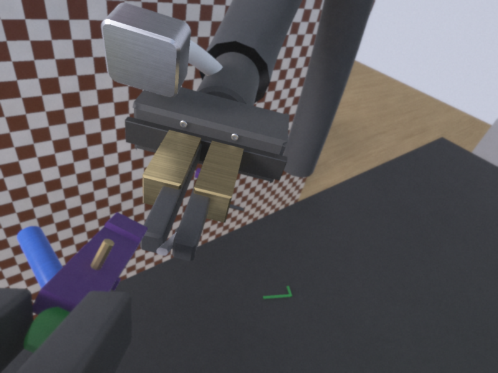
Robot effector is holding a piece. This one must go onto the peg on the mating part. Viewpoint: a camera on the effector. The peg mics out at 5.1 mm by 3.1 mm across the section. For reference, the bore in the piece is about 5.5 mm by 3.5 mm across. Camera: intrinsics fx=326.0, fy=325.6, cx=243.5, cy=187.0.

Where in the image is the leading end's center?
(126, 231)
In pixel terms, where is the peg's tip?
(162, 251)
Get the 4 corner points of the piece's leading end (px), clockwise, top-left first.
(116, 211), (148, 227), (135, 251), (103, 235)
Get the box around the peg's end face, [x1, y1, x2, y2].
[156, 247, 167, 255]
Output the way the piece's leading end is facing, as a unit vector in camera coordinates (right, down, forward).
[-0.04, -0.25, 0.97]
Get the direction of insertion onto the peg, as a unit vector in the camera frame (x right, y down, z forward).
[-0.03, -0.02, 1.00]
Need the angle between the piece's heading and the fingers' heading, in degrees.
4°
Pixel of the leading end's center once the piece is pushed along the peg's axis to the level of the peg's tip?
(133, 228)
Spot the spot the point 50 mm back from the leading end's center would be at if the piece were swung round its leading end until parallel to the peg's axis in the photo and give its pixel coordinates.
(63, 261)
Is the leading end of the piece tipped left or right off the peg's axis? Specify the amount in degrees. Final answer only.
left, 1°
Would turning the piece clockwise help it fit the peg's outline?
No.
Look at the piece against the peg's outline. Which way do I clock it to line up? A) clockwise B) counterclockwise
B
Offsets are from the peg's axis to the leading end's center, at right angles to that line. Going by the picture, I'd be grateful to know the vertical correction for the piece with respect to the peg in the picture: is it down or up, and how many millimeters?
Down, 10 mm
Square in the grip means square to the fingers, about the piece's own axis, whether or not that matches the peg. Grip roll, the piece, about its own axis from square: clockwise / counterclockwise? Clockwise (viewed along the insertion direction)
clockwise
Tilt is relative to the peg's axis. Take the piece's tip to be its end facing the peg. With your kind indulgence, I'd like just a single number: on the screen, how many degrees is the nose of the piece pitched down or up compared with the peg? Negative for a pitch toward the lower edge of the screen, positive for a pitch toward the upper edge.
+14°
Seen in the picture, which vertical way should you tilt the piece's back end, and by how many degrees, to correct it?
Up, 14°
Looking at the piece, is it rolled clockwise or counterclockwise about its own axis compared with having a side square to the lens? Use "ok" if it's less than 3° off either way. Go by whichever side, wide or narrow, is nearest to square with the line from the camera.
counterclockwise
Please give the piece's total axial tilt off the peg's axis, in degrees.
14°
